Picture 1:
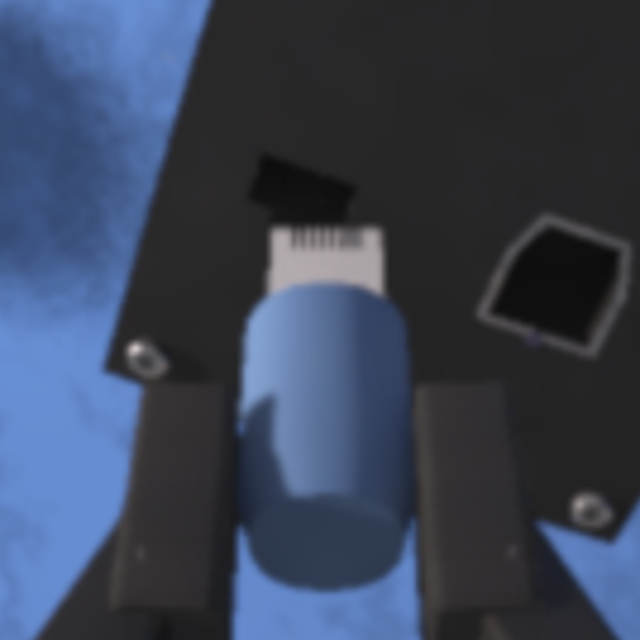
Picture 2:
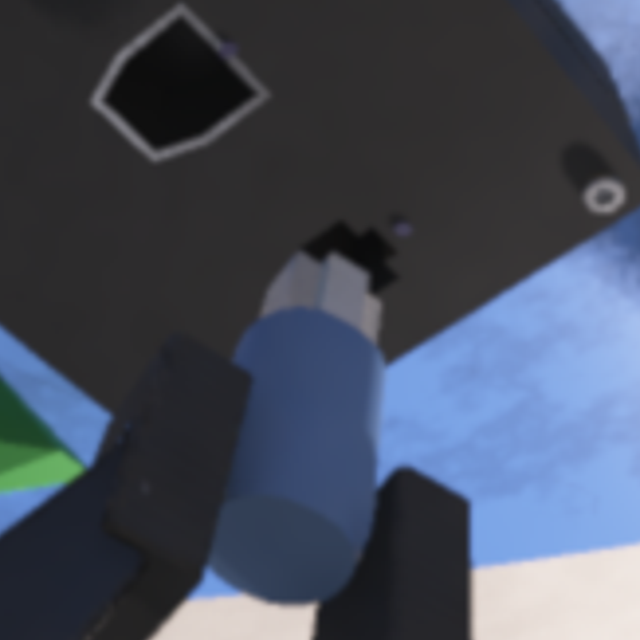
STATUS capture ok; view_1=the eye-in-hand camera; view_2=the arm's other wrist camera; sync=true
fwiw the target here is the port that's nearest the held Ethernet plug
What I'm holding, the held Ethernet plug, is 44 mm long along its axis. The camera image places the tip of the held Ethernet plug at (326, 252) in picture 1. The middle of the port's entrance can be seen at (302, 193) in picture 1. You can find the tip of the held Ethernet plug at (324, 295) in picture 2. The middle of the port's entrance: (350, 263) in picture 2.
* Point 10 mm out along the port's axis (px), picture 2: (352, 313)
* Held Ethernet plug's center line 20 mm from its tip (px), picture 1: (326, 367)

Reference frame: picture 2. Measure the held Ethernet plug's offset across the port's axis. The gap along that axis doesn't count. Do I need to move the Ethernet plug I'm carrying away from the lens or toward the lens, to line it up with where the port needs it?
I need to move it away from the lens.

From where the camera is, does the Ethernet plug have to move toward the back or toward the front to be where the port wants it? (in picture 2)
back
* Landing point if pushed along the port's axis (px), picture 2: (323, 242)

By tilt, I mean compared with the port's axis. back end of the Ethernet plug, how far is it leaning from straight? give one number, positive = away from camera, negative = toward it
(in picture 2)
-8°

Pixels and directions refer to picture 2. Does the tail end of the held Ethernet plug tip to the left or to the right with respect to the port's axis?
Left

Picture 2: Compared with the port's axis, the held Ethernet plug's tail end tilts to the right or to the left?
Left
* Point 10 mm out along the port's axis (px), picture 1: (286, 238)
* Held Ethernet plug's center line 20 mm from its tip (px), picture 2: (306, 393)

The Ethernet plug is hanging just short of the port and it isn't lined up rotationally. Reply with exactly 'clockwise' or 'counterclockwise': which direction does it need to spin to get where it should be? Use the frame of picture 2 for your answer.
clockwise

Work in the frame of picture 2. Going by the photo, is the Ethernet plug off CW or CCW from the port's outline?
It's off 17° CCW.
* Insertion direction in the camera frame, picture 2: [-0.08, -0.56, 0.82]
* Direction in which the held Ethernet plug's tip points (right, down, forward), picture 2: [0.03, -0.45, 0.89]
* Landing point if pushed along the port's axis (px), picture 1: (341, 204)
